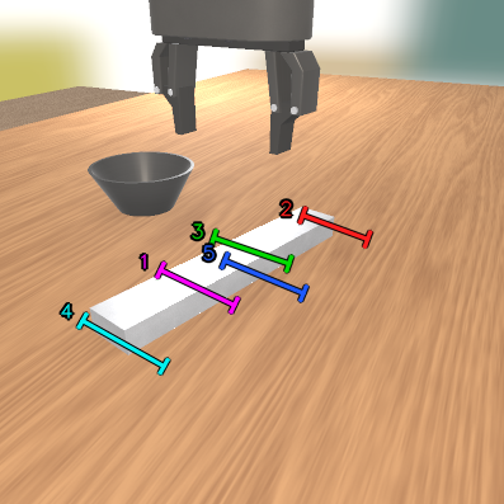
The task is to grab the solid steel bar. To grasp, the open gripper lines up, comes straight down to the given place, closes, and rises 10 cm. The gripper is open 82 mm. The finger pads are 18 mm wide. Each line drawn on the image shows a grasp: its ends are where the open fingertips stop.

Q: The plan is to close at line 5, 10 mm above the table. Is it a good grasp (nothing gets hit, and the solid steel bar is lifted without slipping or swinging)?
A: No
